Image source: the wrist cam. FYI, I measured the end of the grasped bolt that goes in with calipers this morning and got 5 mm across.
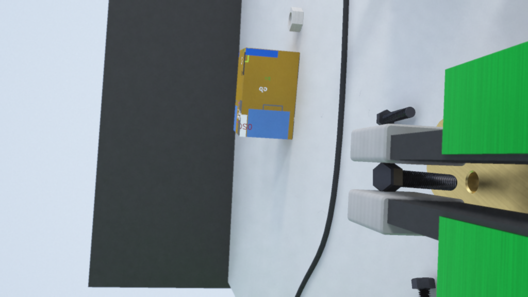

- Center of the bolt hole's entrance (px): (471, 181)
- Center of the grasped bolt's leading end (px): (450, 182)
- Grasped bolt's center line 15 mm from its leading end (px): (416, 179)
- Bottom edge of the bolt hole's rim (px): (471, 191)
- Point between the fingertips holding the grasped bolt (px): (384, 176)
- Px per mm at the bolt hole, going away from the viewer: 2.0
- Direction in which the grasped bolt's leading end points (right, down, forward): [0.86, 0.10, 0.51]
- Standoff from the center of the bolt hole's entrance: 4 mm
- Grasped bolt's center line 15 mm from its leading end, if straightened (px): (404, 180)
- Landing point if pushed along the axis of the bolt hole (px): (463, 183)
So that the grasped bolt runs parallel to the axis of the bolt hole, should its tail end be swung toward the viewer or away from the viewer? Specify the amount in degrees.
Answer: 21° away
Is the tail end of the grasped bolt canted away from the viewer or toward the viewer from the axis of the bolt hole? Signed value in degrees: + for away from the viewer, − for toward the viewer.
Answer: -21
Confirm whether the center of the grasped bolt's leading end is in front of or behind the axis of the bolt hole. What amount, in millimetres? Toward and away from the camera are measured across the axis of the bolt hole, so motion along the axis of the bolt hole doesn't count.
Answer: 5 mm behind
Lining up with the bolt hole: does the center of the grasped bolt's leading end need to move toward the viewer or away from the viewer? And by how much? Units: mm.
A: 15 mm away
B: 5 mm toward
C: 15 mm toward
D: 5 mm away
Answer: B
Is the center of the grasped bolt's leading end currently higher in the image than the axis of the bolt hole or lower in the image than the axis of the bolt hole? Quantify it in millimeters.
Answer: 0 mm
